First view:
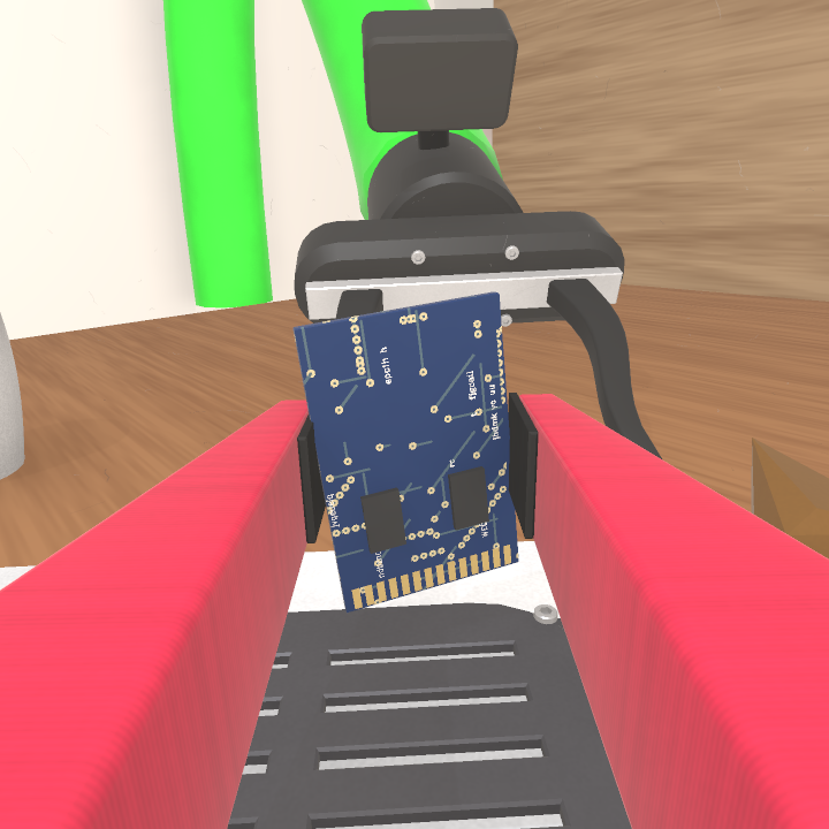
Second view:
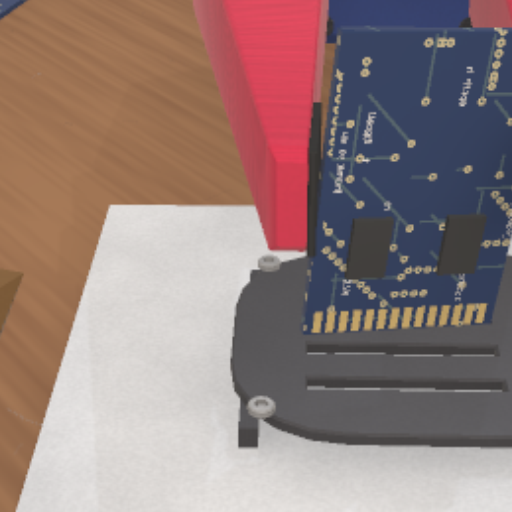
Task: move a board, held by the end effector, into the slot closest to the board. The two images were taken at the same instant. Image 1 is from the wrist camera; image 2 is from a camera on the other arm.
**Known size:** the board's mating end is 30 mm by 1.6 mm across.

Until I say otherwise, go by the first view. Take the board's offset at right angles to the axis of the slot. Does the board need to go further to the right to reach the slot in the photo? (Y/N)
N

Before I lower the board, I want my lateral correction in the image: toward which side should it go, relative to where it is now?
The left.

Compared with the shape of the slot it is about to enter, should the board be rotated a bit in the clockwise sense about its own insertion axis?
Yes

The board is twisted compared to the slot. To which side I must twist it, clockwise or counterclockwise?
Clockwise

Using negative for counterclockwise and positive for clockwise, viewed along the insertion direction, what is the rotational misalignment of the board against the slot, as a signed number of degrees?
-15°

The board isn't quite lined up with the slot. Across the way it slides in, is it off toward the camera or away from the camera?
away

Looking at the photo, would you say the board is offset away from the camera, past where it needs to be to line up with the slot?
Yes

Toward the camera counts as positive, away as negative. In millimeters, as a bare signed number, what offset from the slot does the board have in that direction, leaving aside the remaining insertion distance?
-2.0

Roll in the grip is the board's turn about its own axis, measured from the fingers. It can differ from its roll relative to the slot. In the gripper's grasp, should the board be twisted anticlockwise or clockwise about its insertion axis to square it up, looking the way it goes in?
Clockwise

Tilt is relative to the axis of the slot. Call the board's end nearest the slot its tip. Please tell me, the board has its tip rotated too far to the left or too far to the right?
Too far to the right.

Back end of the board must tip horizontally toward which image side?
Right
